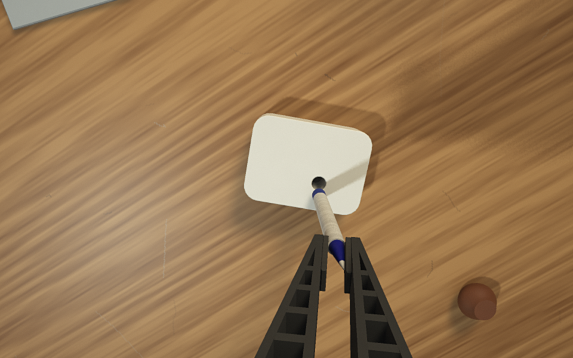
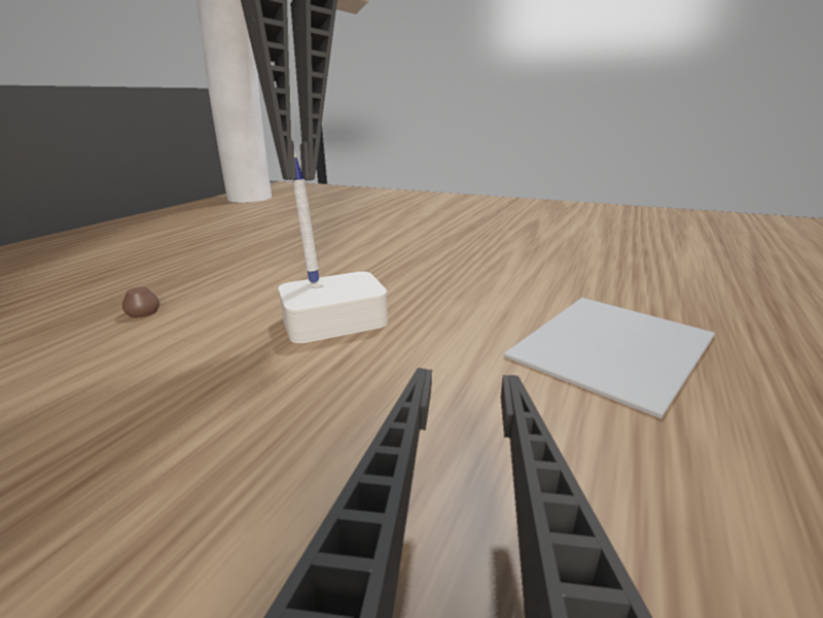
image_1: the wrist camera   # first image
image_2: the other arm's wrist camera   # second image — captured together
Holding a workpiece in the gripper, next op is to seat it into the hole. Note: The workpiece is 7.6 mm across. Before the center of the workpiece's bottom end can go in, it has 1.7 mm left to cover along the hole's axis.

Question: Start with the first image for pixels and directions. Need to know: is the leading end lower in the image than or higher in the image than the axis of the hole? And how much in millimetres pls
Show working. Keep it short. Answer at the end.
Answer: Leading end at [318, 194], hole at [318, 183]
Gap along the axis ≈ 1.7 mm
Pushed straight in, it lands at [318, 193]
Its miss has a component of 9.8 px toward the bottom of the picture
Scale that way ≈ 1.73 px/mm
Offset = 9.8 / 1.73 = 5.7 mm
So: lower, 5.7 mm
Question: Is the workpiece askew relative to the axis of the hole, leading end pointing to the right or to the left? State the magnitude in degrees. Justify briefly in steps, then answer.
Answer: Leading end at [318, 194]
50 mm back along its center line: [330, 229]
If it were straight, that would be at [329, 222]
The difference has a component of 1.6 px to the right
At about 2.26 px/mm, that's 1.6 / 2.26 = 0.7 mm
Its rear end leans asin(0.7 / 50) = 1° that way, so its leading end points to the left
So: left, 1 deg
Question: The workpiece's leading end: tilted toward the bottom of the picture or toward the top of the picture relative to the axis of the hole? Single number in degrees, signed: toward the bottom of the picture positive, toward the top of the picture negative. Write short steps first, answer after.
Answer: Leading end at [318, 194]
50 mm back along its center line: [330, 229]
If it were straight, that would be at [329, 222]
The difference has a component of 6.9 px toward the bottom of the picture
At about 2.16 px/mm, that's 6.9 / 2.16 = 3.2 mm
Its rear end leans asin(3.2 / 50) = 4° that way, so its leading end points toward the top of the picture
So: -4
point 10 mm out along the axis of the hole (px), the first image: [320, 187]
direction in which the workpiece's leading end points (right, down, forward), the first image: [-0.03, -0.27, 0.96]
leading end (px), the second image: [314, 281]
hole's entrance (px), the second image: [317, 286]
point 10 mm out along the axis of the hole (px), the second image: [315, 272]
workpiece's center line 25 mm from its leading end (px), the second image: [308, 246]
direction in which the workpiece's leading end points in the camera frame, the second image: [0.07, 0.92, 0.38]
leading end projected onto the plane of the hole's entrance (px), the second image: [314, 283]
